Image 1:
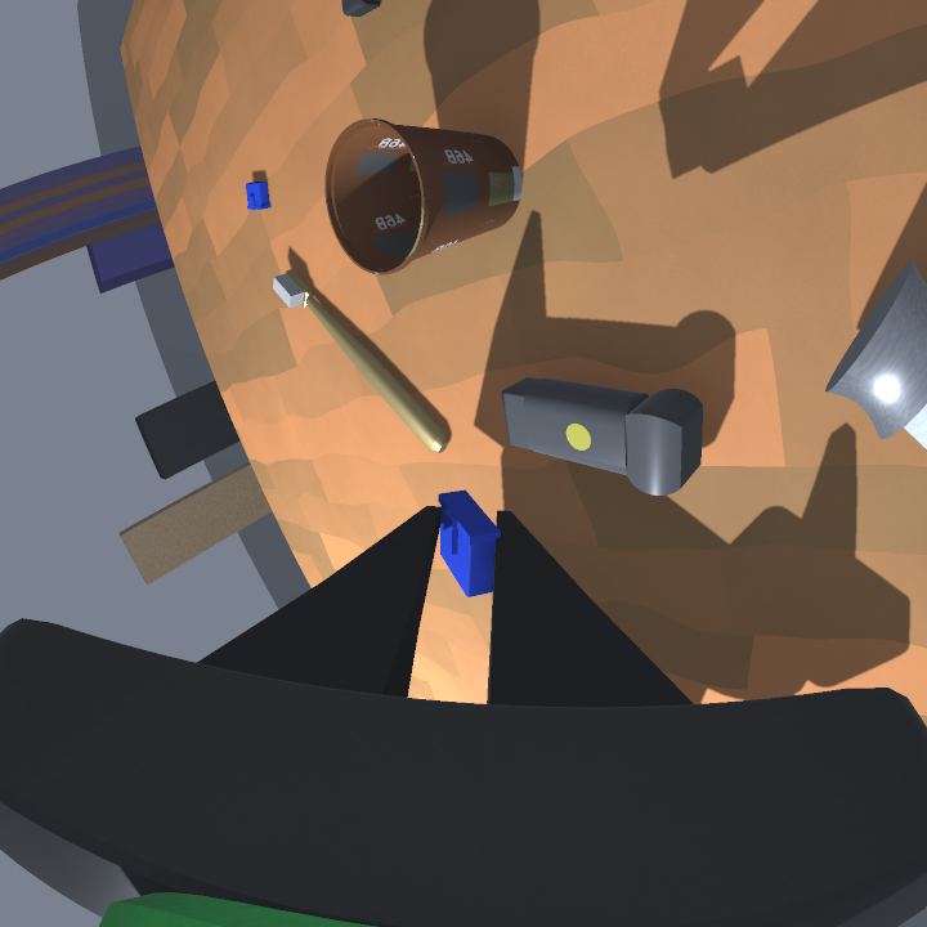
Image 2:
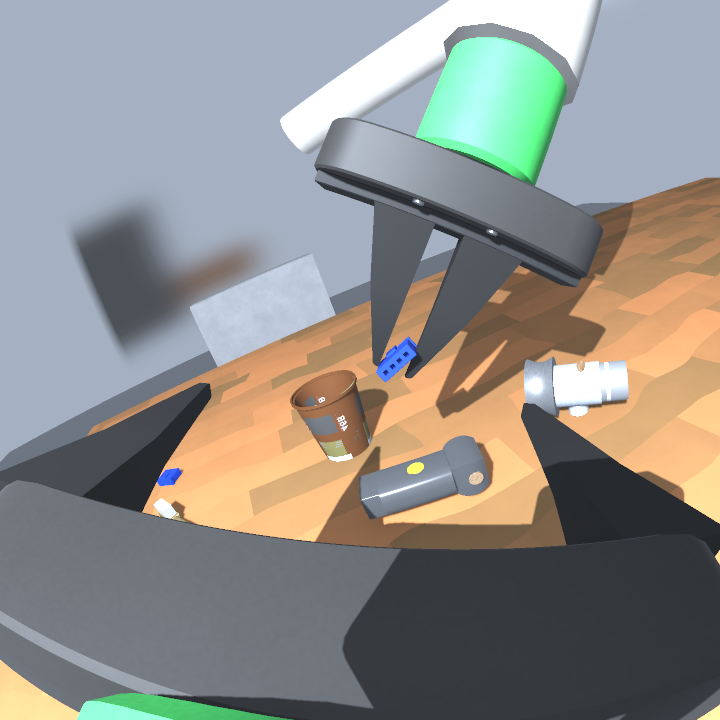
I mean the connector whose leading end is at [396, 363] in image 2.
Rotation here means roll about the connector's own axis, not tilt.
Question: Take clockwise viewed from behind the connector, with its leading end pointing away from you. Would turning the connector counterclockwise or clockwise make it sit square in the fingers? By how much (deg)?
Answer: Clockwise, 25°
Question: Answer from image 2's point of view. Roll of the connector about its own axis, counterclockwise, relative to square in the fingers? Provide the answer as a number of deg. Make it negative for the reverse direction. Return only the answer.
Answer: -25
